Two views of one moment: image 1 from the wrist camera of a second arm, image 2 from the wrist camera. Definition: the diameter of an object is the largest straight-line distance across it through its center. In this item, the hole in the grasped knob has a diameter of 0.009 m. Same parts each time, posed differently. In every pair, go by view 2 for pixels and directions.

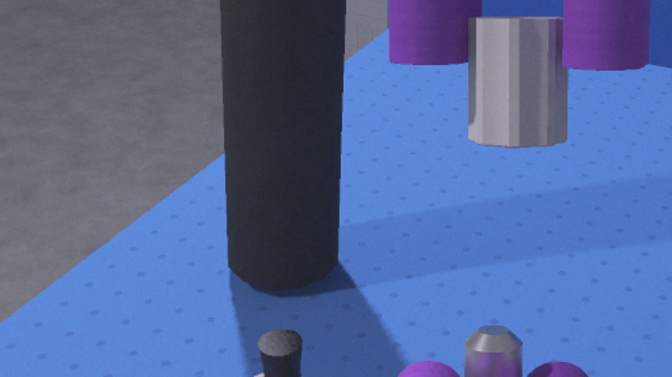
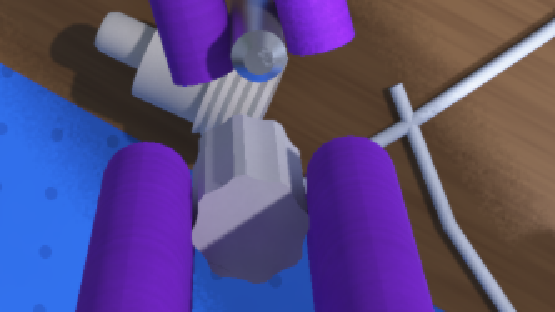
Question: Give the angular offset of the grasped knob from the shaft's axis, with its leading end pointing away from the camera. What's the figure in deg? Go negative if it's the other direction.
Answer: 0

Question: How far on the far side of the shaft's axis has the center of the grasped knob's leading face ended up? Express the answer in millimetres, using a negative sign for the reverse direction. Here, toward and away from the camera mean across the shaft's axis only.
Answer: 3.4

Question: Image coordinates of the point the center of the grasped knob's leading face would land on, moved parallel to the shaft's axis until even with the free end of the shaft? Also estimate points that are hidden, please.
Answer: x=241, y=82

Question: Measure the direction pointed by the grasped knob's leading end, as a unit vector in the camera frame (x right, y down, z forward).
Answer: [0.01, -0.23, 0.97]

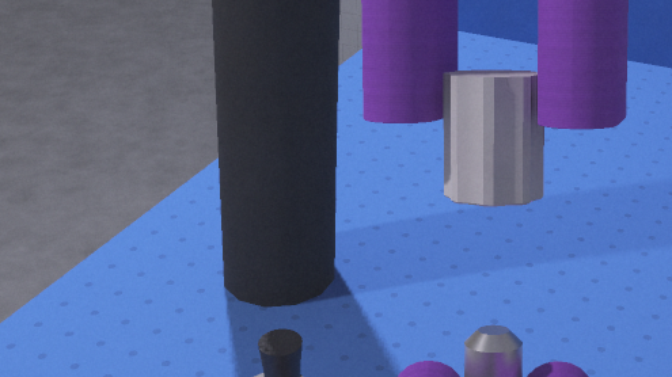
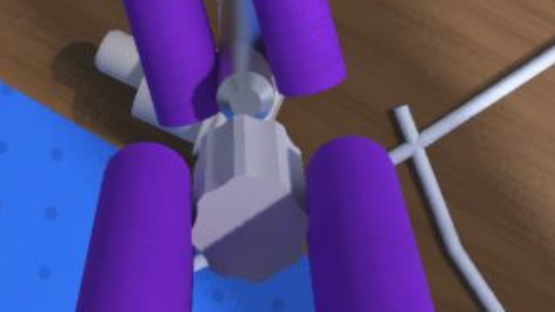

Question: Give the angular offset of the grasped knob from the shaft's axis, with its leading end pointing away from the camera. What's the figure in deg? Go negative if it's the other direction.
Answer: 0

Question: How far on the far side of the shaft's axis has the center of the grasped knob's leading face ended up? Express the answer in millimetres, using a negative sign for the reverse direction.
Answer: 0.0

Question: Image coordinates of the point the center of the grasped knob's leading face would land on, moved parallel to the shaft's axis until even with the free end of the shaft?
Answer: x=245, y=103

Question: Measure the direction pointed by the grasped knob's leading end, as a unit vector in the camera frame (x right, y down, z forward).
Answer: [0.02, -0.22, 0.97]

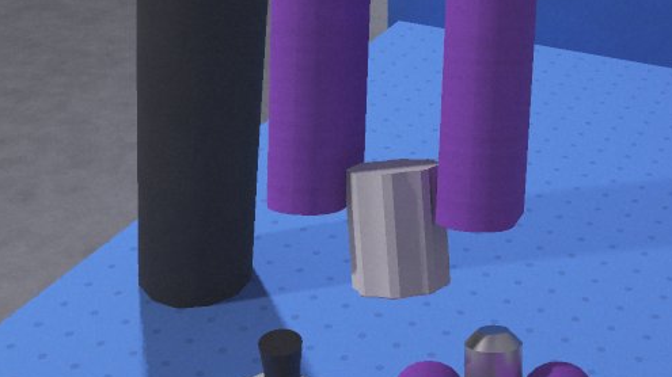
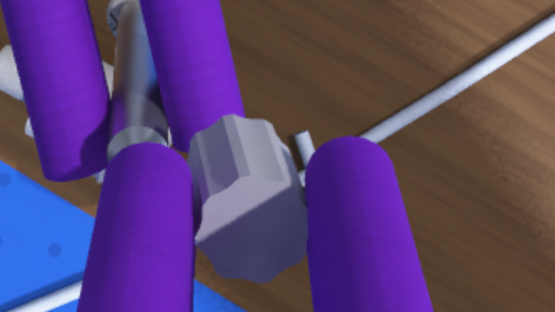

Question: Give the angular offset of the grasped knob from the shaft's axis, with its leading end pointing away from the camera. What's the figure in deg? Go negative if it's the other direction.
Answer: 0

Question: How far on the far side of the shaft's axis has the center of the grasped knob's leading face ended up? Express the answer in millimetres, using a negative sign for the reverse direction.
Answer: -1.9

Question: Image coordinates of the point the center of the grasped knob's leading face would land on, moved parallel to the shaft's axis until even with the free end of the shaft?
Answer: x=233, y=142

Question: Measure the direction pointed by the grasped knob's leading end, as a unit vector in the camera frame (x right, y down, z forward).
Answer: [-0.10, -0.23, 0.97]

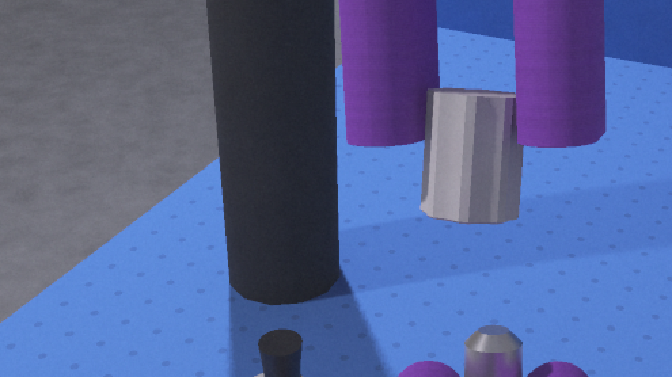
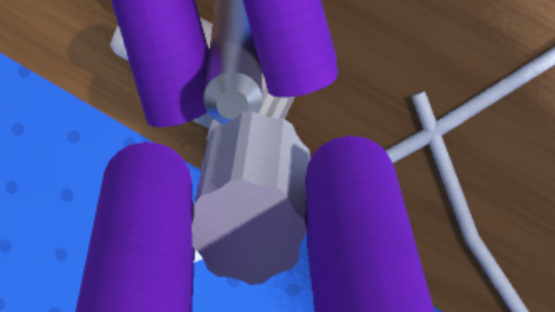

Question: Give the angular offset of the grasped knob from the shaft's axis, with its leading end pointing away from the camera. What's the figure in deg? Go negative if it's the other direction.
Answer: -2

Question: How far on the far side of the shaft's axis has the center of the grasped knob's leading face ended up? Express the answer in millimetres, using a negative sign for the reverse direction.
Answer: -0.2

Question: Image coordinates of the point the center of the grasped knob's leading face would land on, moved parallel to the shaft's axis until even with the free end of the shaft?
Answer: x=257, y=105

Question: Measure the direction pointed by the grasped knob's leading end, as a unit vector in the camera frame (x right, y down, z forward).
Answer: [0.10, -0.28, 0.95]

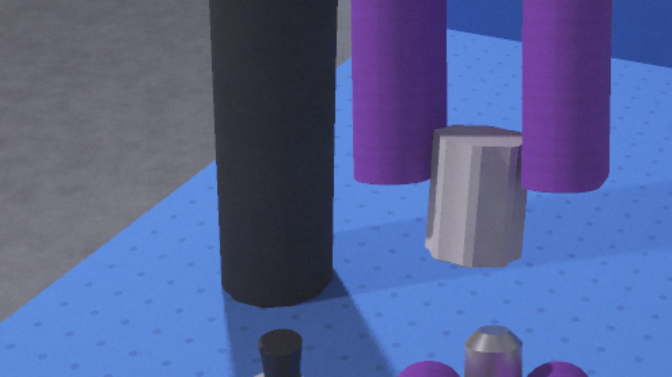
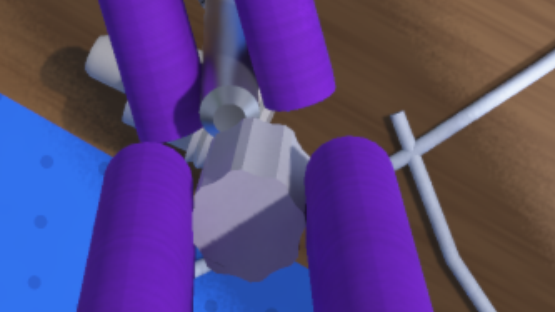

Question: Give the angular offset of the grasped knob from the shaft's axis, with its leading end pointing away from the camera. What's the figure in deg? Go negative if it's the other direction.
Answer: 3

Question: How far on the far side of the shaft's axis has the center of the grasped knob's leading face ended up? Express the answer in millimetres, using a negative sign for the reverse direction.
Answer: 2.3

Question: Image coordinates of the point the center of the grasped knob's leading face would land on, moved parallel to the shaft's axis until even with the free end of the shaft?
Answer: x=256, y=133

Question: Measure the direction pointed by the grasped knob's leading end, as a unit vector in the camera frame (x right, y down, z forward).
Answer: [0.12, -0.17, 0.98]
